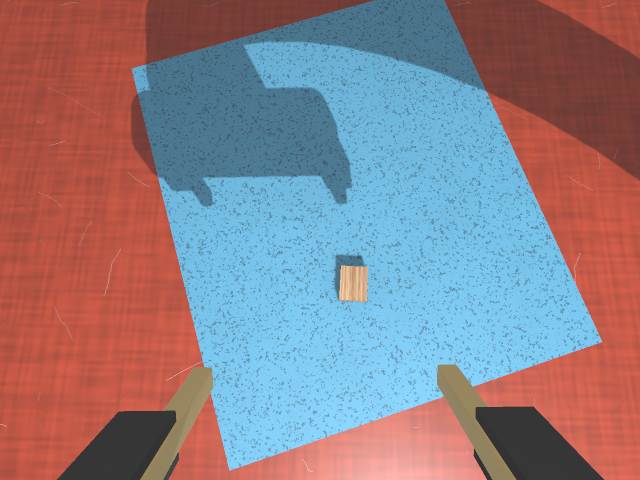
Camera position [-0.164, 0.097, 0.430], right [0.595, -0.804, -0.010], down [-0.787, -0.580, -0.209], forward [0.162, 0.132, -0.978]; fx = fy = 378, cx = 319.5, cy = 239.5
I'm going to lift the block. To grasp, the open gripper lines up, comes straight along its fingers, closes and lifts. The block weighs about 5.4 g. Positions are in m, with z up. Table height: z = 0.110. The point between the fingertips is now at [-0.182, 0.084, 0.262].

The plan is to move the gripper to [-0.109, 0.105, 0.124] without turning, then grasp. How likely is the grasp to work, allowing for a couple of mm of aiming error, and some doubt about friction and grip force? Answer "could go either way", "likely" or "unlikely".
unlikely

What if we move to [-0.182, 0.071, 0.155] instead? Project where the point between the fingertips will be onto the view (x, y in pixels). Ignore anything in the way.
[338, 364]

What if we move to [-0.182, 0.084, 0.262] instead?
[324, 375]
